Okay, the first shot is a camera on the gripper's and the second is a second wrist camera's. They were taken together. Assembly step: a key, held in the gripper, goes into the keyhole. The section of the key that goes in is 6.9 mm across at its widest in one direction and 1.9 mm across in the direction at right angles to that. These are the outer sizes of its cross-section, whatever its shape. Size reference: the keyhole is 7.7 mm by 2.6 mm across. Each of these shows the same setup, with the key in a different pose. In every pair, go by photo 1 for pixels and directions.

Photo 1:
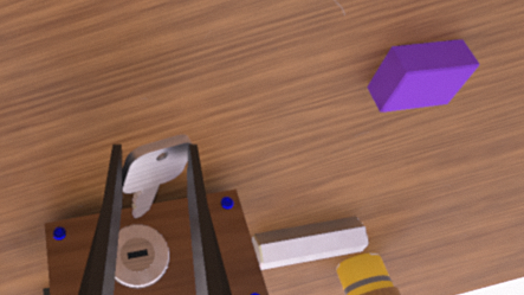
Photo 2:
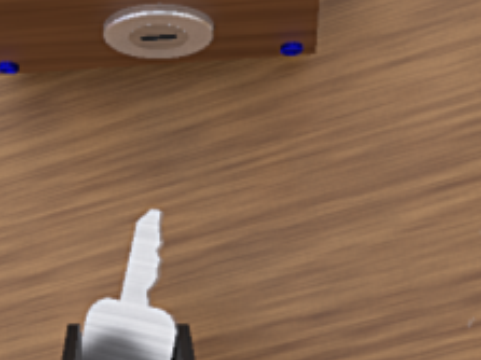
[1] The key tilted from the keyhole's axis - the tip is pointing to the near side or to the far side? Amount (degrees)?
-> 5° to the near side

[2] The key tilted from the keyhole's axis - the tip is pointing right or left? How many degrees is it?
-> 12° left

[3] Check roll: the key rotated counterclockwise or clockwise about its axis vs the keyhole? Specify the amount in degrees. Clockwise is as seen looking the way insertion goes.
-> 15° counterclockwise

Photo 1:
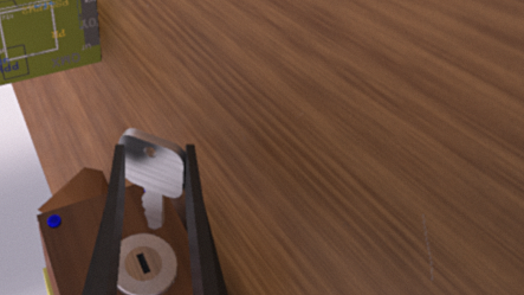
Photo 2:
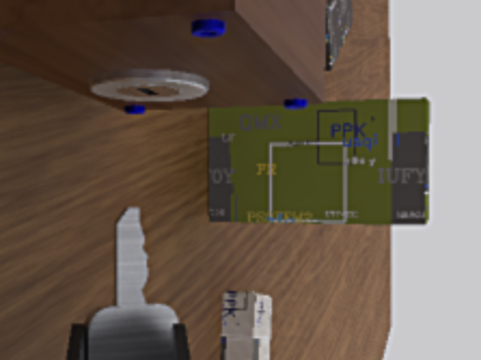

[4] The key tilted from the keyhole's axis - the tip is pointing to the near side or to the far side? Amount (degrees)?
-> 3° to the near side

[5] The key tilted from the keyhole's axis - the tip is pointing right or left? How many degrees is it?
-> 2° right

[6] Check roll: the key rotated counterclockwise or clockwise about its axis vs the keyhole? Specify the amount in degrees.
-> 41° counterclockwise

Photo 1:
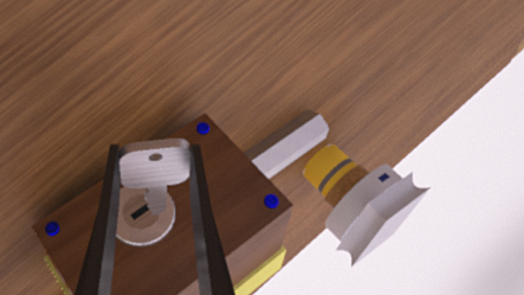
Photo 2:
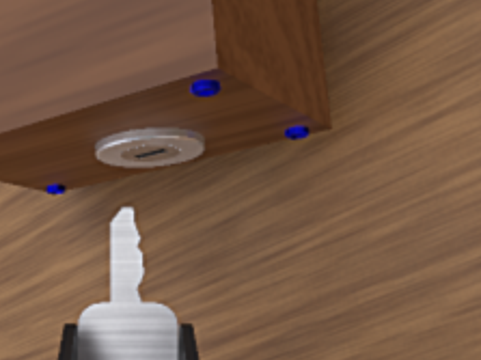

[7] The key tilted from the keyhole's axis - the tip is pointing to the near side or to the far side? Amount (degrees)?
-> 2° to the near side

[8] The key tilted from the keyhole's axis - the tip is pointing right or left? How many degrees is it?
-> 4° left

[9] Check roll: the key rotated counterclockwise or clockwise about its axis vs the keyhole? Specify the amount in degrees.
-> 28° clockwise

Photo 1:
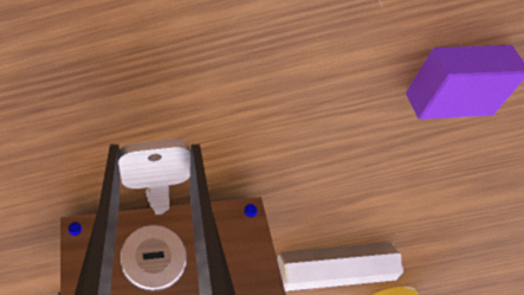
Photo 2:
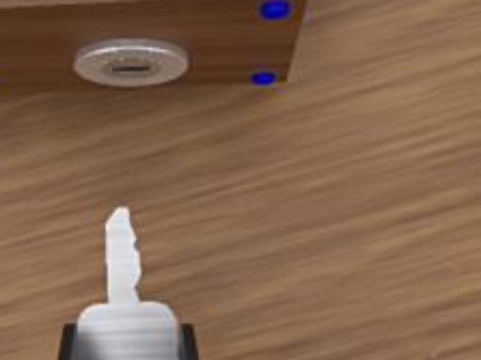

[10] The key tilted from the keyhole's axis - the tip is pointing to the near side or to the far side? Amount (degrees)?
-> 0°

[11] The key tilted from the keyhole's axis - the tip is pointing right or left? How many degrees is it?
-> 2° right

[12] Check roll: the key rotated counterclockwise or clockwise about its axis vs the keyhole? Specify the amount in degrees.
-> 0°

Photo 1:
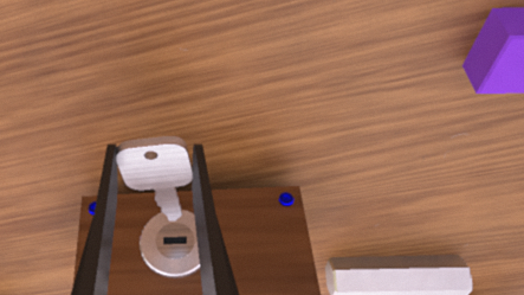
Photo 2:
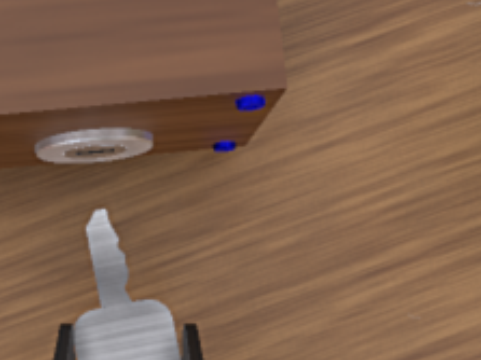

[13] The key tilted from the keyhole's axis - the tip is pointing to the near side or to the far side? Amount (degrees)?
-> 3° to the near side

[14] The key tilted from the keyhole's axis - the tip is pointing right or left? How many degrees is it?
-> 5° right

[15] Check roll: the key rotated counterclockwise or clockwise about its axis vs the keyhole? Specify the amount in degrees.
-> 0°

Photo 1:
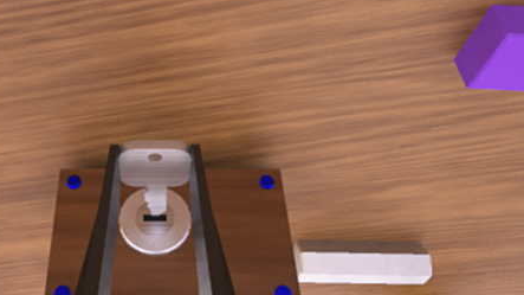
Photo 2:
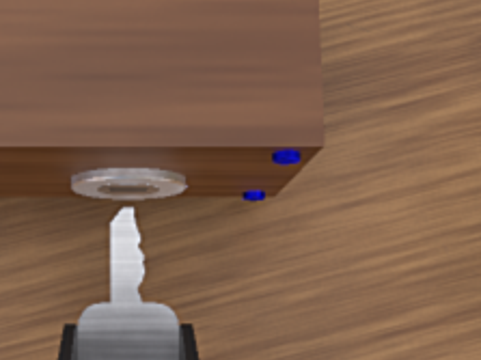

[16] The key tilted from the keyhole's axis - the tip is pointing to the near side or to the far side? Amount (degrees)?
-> 0°

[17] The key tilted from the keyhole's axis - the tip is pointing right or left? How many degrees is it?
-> 0°

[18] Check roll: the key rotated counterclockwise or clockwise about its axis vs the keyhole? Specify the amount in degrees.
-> 0°
